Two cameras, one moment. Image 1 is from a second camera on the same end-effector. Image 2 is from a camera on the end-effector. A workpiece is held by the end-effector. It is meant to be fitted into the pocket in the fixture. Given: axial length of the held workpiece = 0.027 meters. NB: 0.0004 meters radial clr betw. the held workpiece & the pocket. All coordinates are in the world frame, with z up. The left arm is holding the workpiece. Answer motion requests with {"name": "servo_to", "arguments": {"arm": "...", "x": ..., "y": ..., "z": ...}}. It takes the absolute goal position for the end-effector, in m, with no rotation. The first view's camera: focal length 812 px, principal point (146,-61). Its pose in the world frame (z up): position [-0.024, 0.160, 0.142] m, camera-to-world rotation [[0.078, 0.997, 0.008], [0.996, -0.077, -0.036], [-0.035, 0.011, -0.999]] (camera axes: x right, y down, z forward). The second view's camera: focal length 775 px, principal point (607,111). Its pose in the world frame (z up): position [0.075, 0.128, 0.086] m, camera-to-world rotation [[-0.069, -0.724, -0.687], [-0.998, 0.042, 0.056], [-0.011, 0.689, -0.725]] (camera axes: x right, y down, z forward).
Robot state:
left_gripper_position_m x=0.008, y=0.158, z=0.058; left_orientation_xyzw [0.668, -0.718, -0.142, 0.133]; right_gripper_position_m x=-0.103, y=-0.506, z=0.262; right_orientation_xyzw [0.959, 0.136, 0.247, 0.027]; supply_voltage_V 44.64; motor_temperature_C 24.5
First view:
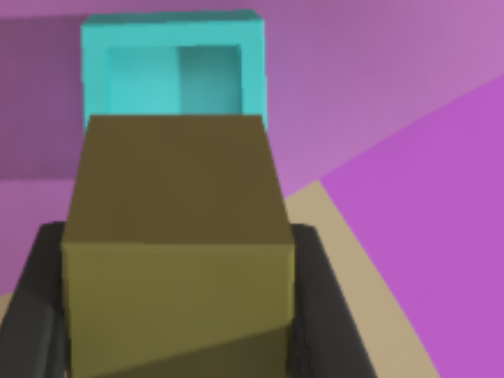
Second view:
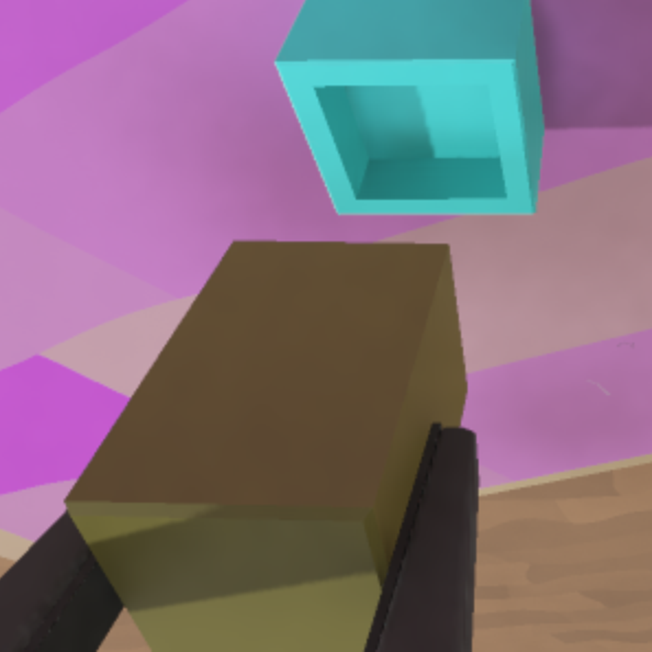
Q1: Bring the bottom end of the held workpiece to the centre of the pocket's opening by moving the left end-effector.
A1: {"name": "servo_to", "arguments": {"arm": "left", "x": 0.005, "y": 0.158, "z": 0.031}}
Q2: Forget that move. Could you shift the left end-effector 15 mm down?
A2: {"name": "servo_to", "arguments": {"arm": "left", "x": 0.008, "y": 0.158, "z": 0.043}}
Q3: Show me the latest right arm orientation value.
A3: [0.959, 0.136, 0.247, 0.027]
